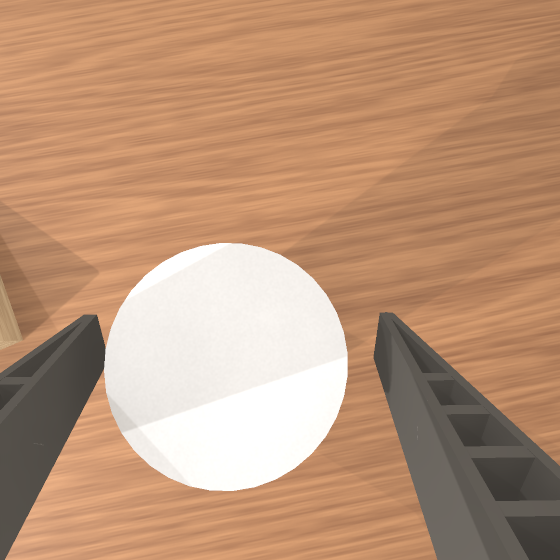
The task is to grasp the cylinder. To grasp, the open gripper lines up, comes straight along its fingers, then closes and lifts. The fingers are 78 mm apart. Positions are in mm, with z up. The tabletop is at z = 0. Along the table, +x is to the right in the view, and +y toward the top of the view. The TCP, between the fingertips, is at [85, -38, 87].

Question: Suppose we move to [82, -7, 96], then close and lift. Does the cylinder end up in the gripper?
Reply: No.
